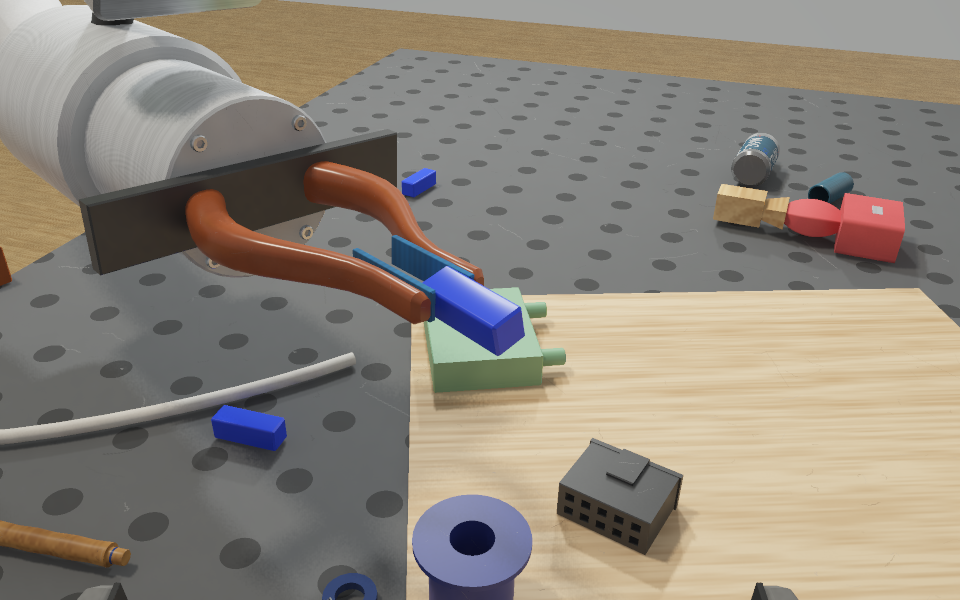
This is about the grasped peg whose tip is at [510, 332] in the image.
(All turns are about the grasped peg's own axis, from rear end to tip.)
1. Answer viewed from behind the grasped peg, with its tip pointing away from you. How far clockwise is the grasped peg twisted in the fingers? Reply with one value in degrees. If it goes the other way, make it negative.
15
